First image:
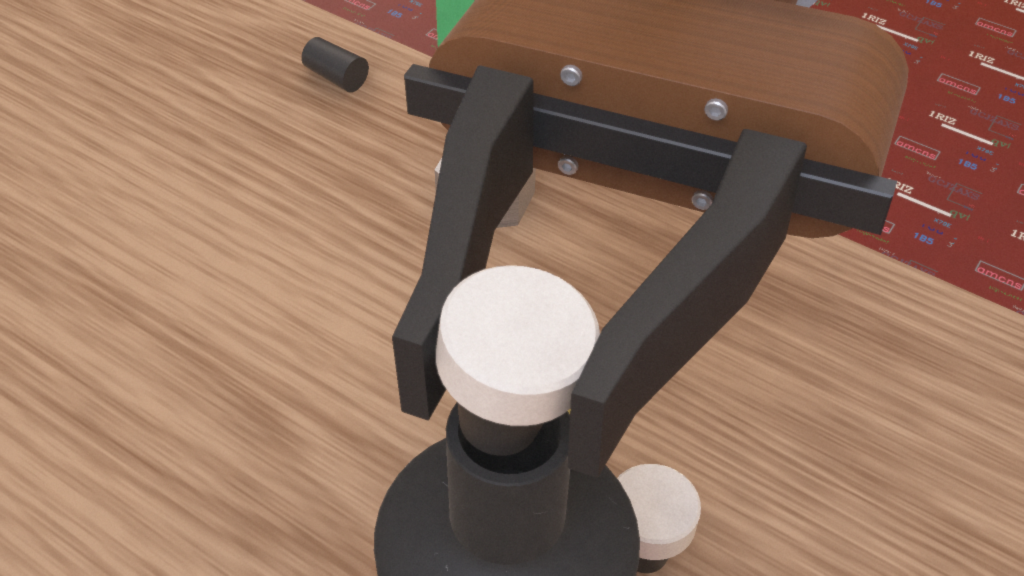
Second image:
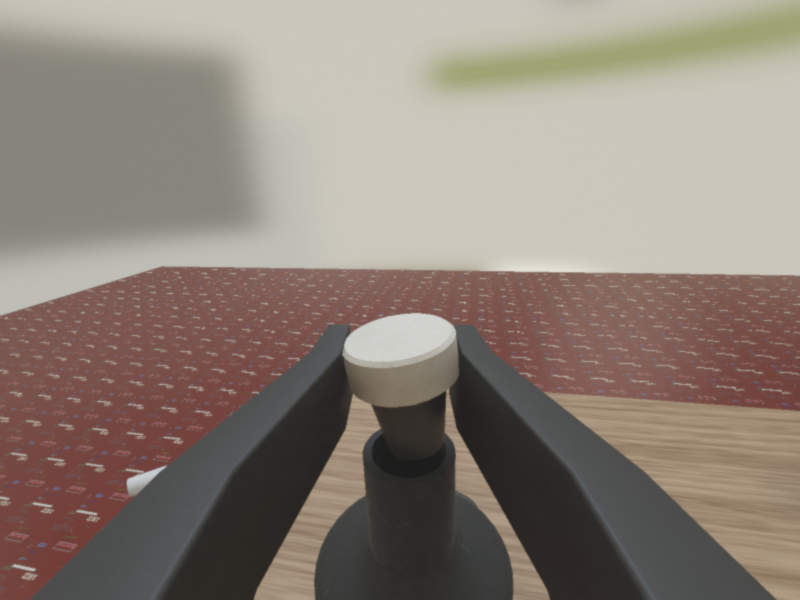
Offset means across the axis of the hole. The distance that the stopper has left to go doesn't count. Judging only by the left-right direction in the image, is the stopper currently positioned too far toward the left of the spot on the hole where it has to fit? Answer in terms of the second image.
No
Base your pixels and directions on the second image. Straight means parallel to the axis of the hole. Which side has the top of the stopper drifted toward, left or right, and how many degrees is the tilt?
Left, 7°
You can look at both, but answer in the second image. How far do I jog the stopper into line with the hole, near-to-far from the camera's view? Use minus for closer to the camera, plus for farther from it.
-1 mm
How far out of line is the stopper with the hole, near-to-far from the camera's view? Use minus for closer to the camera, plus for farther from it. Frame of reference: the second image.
+1 mm
